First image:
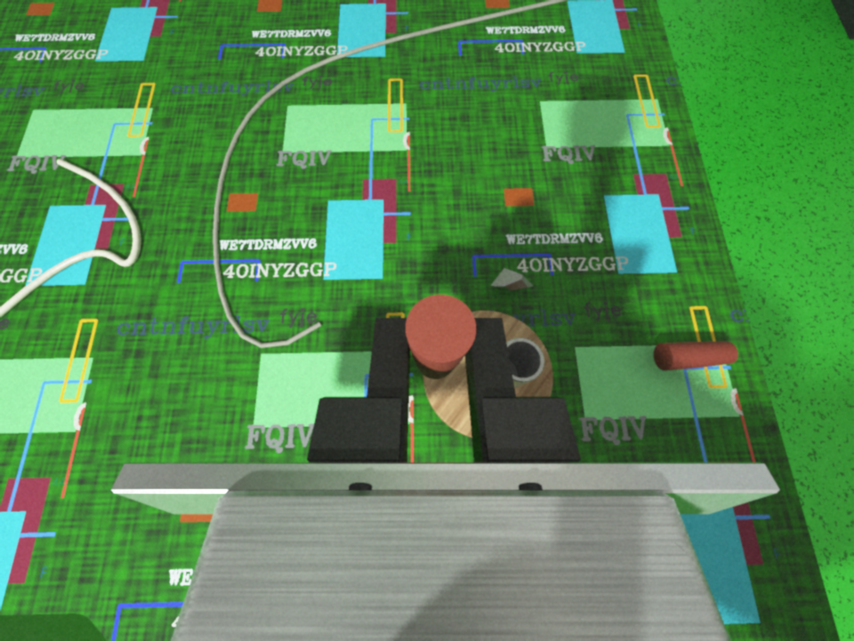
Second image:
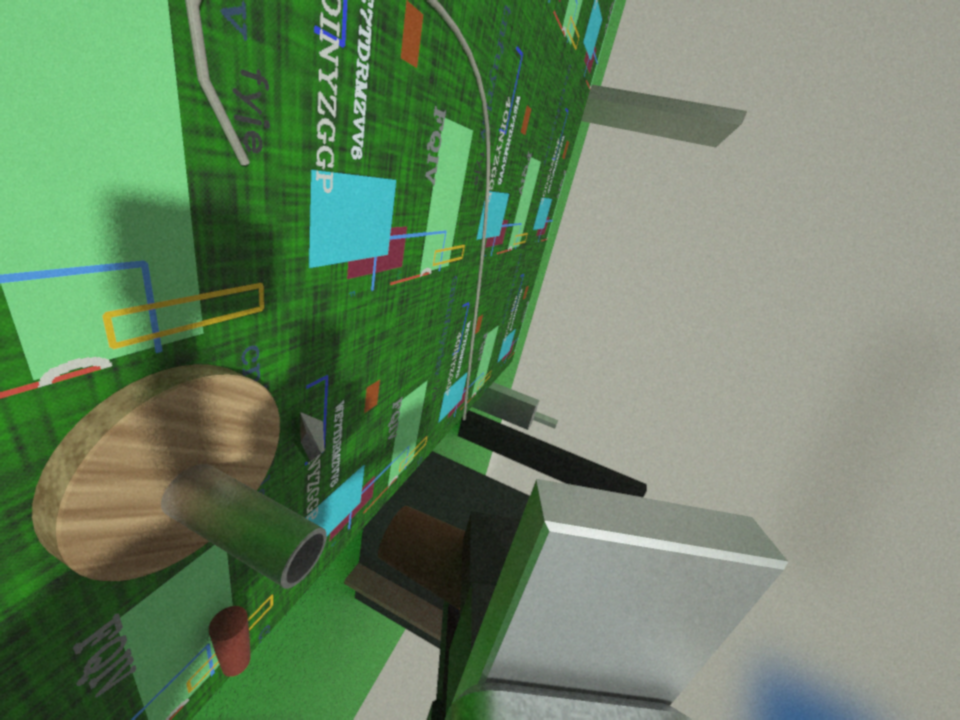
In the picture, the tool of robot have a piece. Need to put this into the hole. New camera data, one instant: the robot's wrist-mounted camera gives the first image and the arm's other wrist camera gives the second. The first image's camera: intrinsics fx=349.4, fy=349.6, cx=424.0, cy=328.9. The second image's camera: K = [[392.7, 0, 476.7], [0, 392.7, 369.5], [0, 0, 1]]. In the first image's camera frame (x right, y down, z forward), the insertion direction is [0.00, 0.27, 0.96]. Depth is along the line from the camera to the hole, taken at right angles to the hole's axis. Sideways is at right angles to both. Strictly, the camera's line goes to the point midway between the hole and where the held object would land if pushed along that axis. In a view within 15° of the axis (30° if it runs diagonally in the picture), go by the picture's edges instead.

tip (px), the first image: (435, 359)
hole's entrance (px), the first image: (521, 359)
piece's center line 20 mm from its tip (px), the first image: (437, 347)
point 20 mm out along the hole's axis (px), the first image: (534, 350)
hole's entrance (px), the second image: (306, 557)
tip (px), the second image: (394, 531)
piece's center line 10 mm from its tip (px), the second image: (425, 548)
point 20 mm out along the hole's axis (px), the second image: (352, 585)
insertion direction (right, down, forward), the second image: [-0.90, -0.35, 0.25]
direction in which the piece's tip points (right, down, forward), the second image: [-0.90, -0.35, 0.25]
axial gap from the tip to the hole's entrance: 35 mm
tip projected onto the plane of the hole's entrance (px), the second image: (294, 478)
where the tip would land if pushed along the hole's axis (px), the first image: (433, 373)

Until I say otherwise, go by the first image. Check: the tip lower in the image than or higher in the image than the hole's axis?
lower
